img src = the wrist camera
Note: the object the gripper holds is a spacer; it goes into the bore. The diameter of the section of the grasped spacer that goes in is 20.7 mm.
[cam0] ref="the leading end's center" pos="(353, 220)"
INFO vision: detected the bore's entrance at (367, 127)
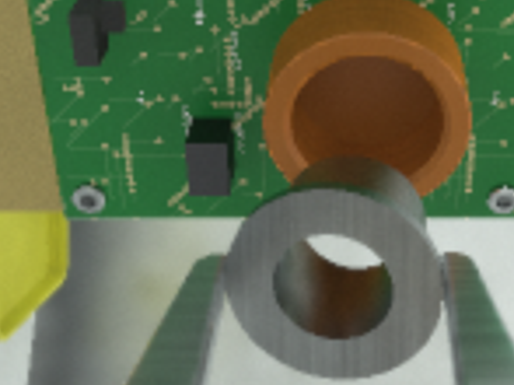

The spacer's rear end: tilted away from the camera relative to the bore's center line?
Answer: no
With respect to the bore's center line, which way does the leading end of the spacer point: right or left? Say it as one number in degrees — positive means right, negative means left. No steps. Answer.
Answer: 8.2
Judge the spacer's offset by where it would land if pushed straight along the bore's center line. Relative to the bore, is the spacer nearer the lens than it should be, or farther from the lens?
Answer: Farther
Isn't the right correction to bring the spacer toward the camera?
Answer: Yes
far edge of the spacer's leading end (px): (352, 283)
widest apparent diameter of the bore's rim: 154 px
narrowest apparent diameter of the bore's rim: 131 px
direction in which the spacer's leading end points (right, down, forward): [0.12, -0.37, 0.92]
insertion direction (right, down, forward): [-0.02, -0.49, 0.87]
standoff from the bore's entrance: 15 mm
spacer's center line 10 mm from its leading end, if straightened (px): (352, 266)
